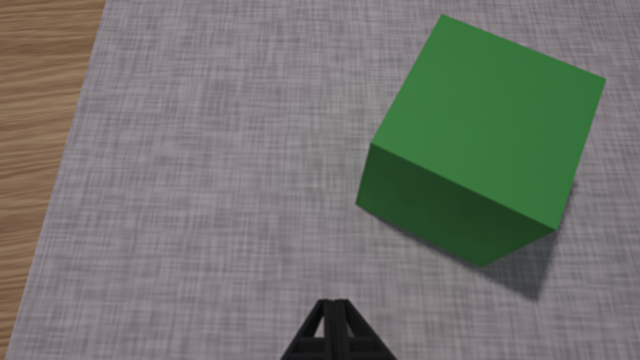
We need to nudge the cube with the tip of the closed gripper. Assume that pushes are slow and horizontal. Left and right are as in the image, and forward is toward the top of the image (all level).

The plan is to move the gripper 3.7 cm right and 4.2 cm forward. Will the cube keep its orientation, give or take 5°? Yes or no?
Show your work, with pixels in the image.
The push goes from (333, 307) to (429, 190).
In the image, it goes mostly up.
The center of mass is at (463, 150). Projected to the push's height, it's at (451, 166).
The push's line passes through the center of mass.
Pushing up, through the center of mass, slides it with almost no turn.
Answer: Yes

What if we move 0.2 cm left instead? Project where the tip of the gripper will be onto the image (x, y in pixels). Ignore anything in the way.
(328, 307)

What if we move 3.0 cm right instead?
(422, 307)

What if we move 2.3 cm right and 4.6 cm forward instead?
(391, 181)
